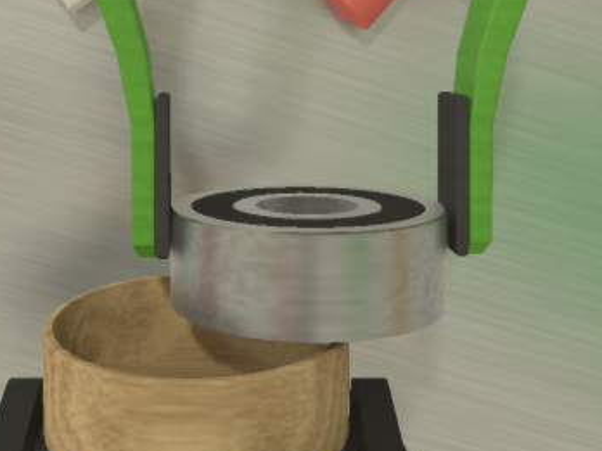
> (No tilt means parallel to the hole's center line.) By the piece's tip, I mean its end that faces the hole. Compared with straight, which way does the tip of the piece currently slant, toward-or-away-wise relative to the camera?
Toward the camera
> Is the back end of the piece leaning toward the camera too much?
No
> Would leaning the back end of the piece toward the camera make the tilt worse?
No
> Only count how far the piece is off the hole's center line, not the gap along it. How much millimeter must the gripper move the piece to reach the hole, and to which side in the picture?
15.5 mm to the left
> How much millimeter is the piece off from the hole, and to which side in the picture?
15.5 mm to the right
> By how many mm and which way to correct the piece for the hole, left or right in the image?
15.5 mm left
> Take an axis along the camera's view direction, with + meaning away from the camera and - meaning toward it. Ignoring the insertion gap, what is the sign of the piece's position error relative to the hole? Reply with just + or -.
+
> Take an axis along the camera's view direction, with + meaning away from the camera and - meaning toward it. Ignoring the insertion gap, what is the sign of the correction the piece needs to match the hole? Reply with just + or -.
-
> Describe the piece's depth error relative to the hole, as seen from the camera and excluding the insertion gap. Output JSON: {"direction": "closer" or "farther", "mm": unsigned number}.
{"direction": "farther", "mm": 4.7}
